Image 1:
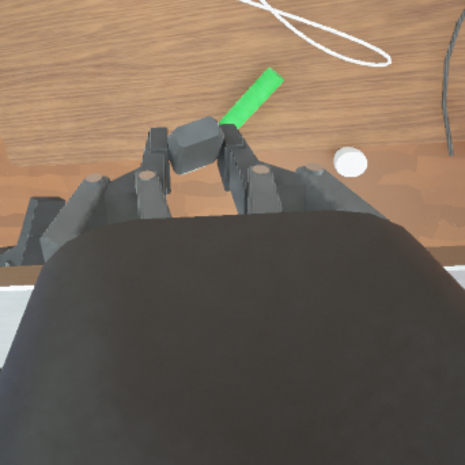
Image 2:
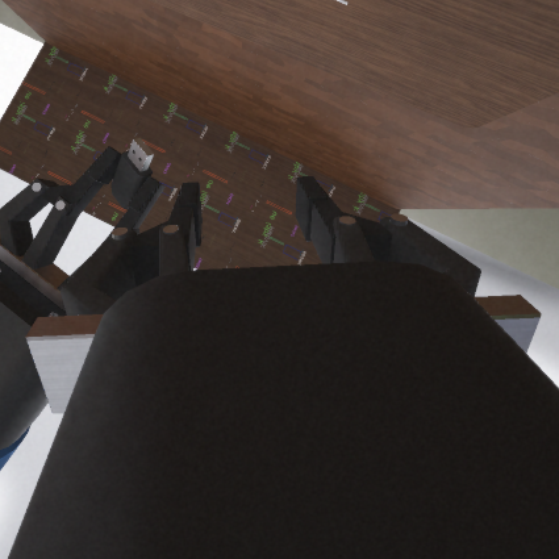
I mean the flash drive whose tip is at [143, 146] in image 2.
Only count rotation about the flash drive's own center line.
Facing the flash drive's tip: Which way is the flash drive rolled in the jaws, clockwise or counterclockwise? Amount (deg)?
clockwise, 17 degrees
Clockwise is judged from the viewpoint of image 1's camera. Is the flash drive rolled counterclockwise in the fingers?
yes
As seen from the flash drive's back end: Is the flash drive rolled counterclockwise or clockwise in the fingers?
counterclockwise
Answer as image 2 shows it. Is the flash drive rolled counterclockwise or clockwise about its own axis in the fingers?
clockwise
